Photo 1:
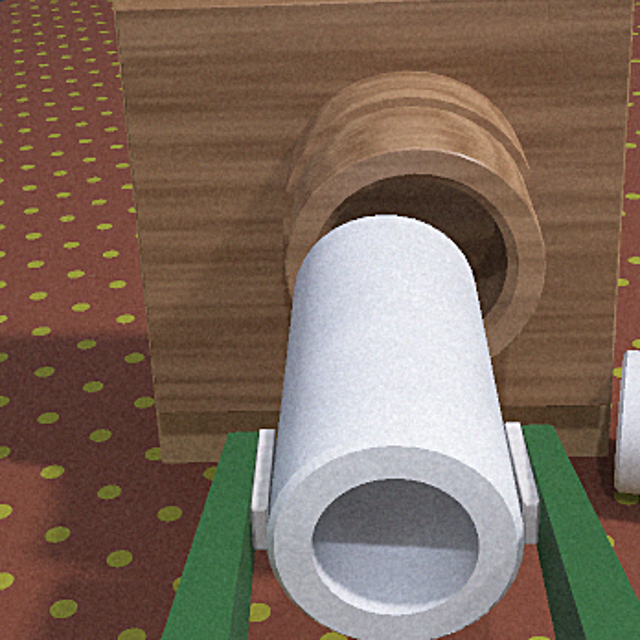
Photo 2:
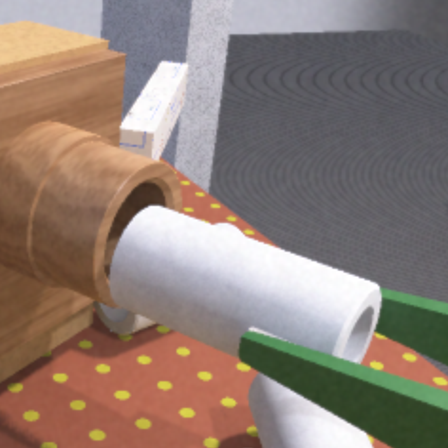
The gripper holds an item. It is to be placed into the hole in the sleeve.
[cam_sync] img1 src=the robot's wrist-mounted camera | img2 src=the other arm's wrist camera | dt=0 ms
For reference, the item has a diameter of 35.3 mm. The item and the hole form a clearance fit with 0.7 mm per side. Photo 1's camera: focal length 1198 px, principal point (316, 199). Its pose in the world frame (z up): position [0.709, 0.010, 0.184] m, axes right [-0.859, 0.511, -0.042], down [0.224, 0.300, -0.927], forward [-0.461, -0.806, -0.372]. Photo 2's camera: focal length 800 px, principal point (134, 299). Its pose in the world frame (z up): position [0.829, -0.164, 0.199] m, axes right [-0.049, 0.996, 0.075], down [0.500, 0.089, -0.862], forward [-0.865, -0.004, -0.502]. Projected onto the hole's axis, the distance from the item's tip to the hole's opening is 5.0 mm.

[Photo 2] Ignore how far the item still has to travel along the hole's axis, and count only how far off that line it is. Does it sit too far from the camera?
No.

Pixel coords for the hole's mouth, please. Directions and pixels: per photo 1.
(414, 270)

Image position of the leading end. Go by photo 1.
(384, 298)

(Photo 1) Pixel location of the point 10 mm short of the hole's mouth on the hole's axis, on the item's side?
(417, 292)

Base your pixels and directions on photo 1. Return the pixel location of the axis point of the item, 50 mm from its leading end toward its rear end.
(390, 444)

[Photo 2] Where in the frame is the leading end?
(141, 257)

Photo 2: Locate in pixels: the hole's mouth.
(140, 236)

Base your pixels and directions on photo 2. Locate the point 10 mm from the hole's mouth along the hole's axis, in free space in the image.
(165, 246)

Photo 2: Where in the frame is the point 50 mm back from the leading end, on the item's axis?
(277, 311)

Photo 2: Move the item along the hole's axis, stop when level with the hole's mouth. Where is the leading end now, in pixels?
(129, 252)

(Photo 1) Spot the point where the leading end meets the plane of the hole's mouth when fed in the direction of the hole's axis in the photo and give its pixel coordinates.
(384, 287)
